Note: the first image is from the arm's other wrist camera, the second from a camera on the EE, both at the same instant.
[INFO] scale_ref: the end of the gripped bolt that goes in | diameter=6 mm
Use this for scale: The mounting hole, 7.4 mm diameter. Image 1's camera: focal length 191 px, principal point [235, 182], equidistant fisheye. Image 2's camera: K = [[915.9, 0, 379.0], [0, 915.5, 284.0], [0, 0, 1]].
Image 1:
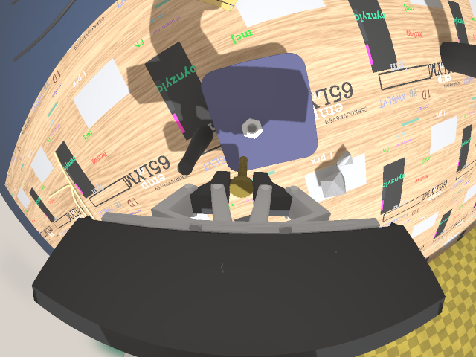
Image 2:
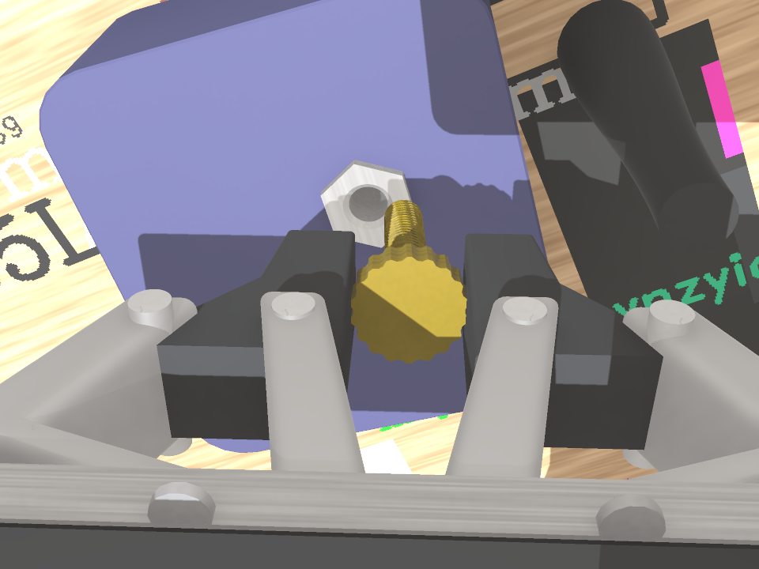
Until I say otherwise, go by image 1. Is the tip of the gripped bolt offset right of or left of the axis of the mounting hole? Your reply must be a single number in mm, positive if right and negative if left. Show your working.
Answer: Leading end at [243, 159], mounting hole at [252, 128]
Gap along the axis ≈ 30.1 mm
Pushed straight in, it lands at [243, 144]
Its miss has a component of 9.7 px left
Scale that way ≈ 1.19 px/mm
Offset = 9.7 / 1.19 = 8.2 mm
Answer: -8.2

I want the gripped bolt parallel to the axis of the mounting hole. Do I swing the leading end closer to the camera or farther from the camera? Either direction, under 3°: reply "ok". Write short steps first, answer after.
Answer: If it were straight, the gripped bolt would be seen about 25° from end-on
It's seen about 33° from end-on
Its tail end leans 33 - 25 = 8° farther from the camera, so its leading end points closer to the camera
Answer: farther

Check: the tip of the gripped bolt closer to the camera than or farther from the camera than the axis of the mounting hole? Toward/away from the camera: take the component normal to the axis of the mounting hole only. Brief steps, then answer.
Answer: Image 1: leading end at [243, 159], mounting hole at [252, 128]
Image 2: leading end at [403, 217], mounting hole at [368, 207]
Let g be the gap along the axis, d the offset away from image 1's camera, and s the offset to the right in image 1
s ≈ -8.1 mm
In image 1 it looks 20.6 mm out along the axis: 0.28 g + 0.96 d + 0.09 s = 20.6
In image 2 it looks 1.0 mm out along the axis: 0.46 g - 0.87 d + 0.17 s = 1.0
Solving: g = 30.4 mm, d = 13.3 mm
Answer: farther
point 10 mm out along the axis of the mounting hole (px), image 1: [252, 132]
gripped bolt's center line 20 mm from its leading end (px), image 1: [242, 176]
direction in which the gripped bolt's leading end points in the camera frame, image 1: [0.08, -0.64, 0.77]
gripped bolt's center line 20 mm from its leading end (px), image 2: [406, 270]
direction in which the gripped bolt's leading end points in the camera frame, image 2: [0.00, -0.42, 0.91]
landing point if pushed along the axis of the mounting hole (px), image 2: [405, 138]
